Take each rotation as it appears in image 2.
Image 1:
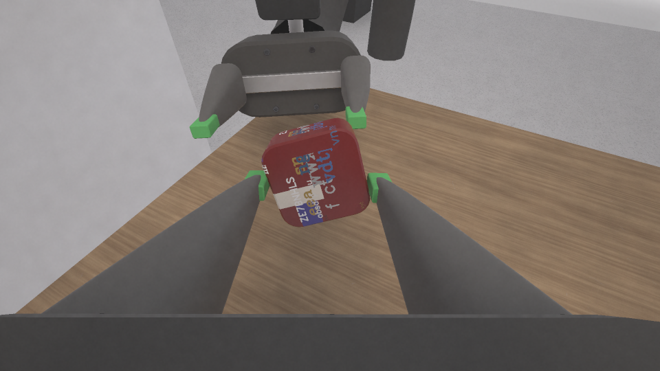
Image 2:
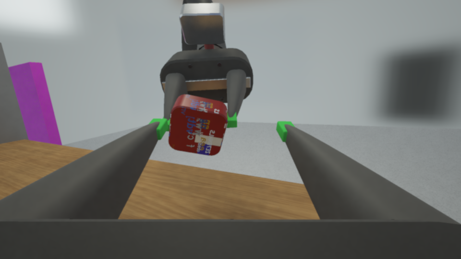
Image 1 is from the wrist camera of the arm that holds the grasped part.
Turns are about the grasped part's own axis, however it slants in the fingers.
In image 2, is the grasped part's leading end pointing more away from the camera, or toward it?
toward
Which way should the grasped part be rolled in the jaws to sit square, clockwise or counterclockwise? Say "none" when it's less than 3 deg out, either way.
counterclockwise
